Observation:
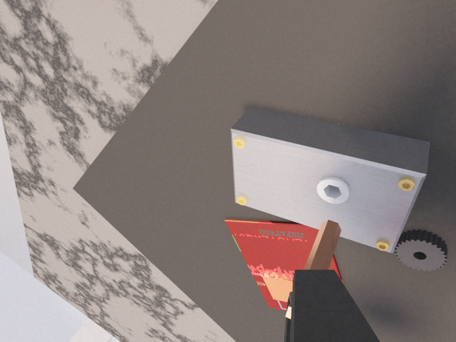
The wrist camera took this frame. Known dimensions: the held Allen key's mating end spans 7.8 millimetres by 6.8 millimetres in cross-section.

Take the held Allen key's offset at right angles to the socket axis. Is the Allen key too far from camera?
No
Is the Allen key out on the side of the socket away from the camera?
No
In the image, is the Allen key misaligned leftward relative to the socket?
No
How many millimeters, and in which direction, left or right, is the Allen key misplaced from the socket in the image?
4.6 mm, right
